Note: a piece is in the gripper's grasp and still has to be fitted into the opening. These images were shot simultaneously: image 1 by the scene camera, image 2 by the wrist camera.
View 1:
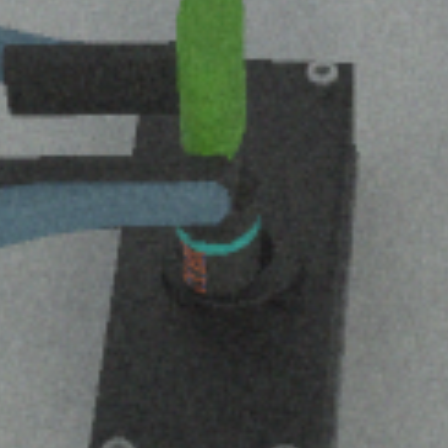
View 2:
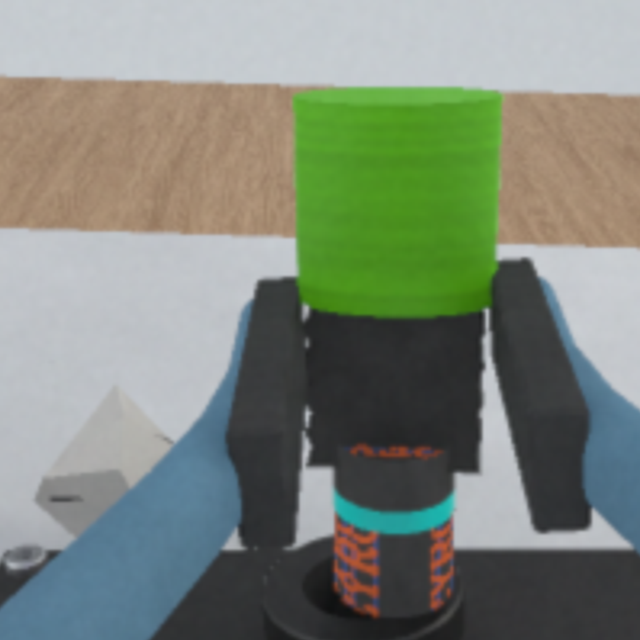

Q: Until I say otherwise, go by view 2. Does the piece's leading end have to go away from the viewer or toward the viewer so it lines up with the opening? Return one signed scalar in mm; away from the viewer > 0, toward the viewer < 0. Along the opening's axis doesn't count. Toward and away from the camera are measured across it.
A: 2.3
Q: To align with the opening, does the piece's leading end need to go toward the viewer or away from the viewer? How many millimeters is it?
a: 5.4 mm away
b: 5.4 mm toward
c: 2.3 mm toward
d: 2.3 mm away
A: d
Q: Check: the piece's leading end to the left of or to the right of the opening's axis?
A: Right
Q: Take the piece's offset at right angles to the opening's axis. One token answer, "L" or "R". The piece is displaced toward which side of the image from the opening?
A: R
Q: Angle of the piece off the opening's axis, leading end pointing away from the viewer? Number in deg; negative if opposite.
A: -2
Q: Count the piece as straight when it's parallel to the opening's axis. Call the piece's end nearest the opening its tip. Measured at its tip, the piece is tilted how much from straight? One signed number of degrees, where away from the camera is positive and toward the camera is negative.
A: -2°
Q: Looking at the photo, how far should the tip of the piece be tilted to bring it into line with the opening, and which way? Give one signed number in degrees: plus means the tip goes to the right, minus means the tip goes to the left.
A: 3°
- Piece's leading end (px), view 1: x=218, y=263
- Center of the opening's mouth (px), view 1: x=232, y=250
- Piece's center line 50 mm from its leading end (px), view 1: x=211, y=65
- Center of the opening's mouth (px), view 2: x=361, y=583
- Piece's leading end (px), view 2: x=392, y=585
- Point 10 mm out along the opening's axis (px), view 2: x=356, y=514
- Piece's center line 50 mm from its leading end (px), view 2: x=395, y=190
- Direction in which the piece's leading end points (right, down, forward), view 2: [0.03, 0.94, 0.34]
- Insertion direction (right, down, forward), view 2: [0.10, 0.93, 0.36]
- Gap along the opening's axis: 1.0 mm
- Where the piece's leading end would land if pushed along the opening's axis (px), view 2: x=393, y=592
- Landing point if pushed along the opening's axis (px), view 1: x=218, y=267
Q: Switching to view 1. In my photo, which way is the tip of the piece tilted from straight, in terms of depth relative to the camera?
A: Away from the camera
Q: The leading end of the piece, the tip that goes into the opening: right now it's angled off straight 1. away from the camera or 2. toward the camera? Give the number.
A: 1
